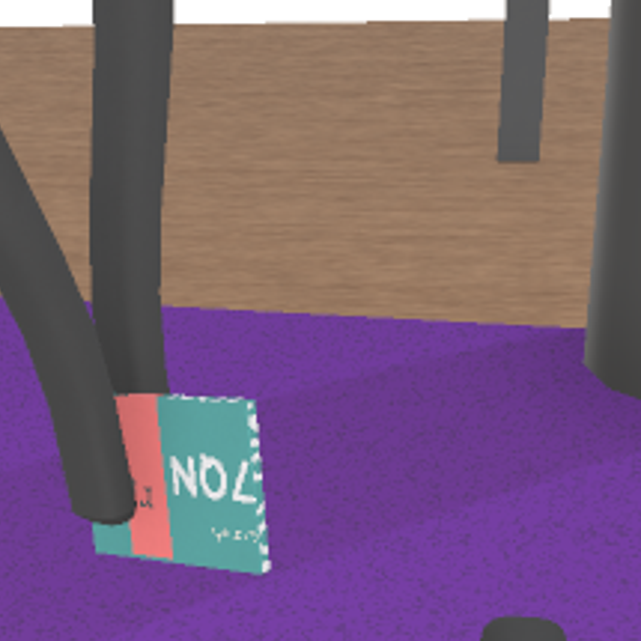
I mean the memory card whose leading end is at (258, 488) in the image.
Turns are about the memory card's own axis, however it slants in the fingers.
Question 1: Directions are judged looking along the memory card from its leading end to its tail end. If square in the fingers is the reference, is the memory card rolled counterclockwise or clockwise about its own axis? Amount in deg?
9° clockwise

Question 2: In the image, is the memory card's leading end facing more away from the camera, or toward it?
Toward

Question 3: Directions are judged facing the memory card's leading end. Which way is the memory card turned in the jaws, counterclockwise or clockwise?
Clockwise

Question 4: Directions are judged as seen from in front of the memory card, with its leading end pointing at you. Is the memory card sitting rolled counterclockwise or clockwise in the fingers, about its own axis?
Clockwise
